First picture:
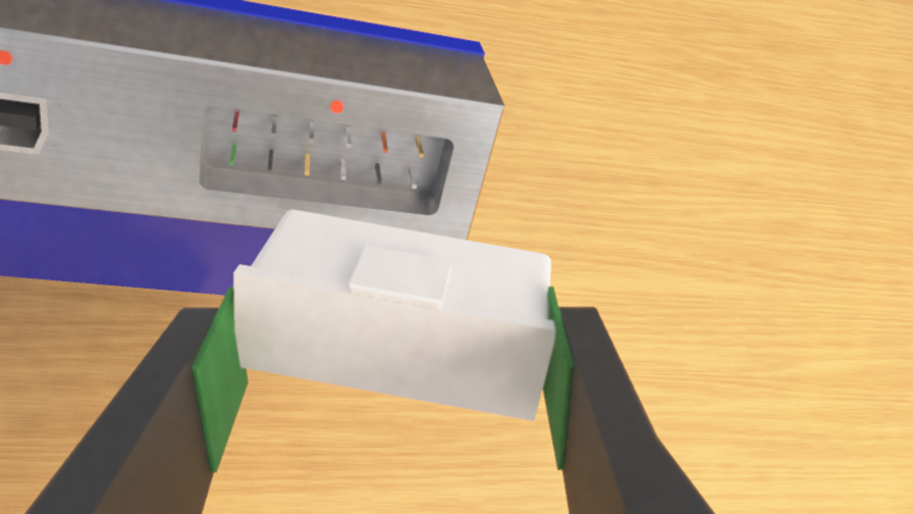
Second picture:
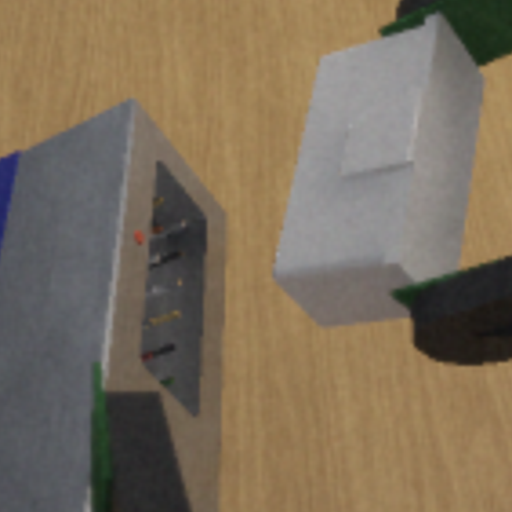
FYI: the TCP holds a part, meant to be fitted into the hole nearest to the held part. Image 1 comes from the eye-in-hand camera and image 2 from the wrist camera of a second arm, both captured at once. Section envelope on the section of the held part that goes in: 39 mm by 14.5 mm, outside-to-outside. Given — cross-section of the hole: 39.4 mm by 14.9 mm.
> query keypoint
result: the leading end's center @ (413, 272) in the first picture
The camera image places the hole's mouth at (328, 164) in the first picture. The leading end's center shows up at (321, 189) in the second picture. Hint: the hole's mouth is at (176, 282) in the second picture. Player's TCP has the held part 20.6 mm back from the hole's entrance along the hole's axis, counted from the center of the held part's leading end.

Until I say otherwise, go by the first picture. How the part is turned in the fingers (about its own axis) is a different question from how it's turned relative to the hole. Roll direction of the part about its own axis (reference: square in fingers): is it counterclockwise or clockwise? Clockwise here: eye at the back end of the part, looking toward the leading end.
Clockwise
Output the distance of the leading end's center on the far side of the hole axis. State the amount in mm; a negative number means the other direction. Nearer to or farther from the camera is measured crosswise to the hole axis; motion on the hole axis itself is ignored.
8.0
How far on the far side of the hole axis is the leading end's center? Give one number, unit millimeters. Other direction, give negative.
8.0
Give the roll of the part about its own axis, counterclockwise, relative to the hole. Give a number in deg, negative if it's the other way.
5
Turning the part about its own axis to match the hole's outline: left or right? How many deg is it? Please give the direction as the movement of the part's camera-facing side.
5° right
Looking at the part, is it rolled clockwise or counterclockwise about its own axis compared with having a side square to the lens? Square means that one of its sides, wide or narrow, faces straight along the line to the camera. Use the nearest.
Counterclockwise
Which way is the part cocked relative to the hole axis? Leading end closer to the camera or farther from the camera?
Farther
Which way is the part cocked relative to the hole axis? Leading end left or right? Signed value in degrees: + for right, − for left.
15
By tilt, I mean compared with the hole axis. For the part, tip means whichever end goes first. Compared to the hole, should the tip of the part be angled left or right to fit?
Left.
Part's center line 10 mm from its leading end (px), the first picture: (401, 311)
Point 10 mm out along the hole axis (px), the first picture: (328, 196)
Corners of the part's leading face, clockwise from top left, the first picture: (285, 207), (552, 254), (534, 335), (283, 290)
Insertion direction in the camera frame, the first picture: [-0.14, -0.58, 0.80]
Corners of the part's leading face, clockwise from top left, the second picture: (319, 52), (366, 111), (323, 332), (269, 279)
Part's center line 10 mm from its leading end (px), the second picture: (385, 175)
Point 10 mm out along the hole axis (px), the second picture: (238, 258)
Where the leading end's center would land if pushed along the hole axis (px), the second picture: (198, 239)
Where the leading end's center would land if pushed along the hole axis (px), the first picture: (401, 200)
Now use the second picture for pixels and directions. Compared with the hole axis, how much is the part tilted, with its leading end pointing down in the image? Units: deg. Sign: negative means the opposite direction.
-9
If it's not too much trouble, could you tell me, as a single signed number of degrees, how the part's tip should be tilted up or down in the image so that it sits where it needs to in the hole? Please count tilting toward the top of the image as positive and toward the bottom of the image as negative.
-9°
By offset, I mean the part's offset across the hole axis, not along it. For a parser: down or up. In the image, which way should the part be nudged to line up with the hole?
down
